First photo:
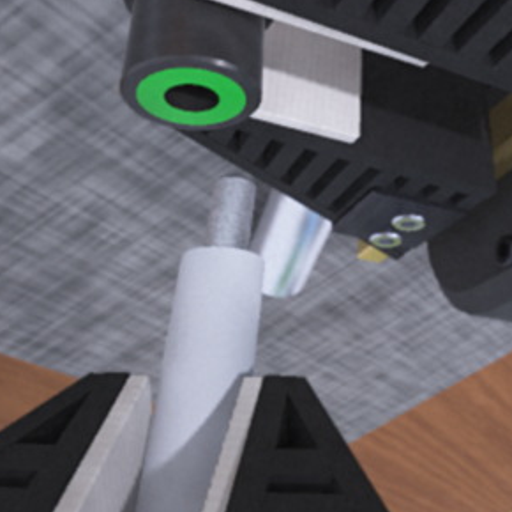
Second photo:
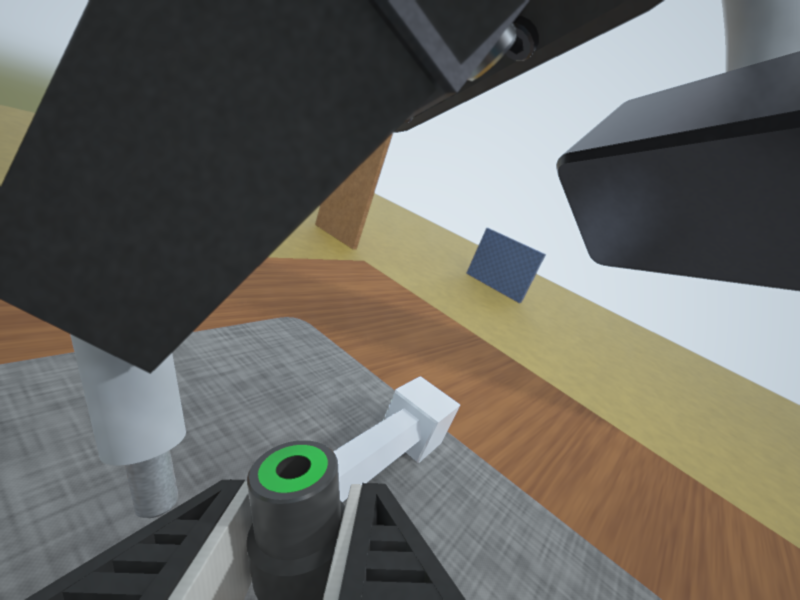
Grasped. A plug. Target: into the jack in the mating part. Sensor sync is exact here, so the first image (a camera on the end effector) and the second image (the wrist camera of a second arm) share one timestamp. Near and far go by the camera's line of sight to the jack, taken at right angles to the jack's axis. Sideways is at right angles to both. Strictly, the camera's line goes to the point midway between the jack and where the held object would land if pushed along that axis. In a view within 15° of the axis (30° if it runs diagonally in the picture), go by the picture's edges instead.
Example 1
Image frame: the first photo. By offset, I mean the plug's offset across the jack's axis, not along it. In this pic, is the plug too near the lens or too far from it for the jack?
Too far

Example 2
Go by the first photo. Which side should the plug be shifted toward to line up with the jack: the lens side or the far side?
the lens side
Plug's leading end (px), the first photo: [236, 180]
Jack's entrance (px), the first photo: [192, 98]
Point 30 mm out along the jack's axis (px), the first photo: [161, 398]
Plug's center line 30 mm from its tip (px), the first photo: [198, 432]
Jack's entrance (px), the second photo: [293, 466]
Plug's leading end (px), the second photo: [158, 508]
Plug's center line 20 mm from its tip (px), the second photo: [132, 383]
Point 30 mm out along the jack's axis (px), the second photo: [277, 301]
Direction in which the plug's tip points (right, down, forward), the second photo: [0.03, 0.97, 0.23]
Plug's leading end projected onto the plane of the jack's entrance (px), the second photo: [159, 511]
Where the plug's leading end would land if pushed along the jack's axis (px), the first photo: [236, 175]
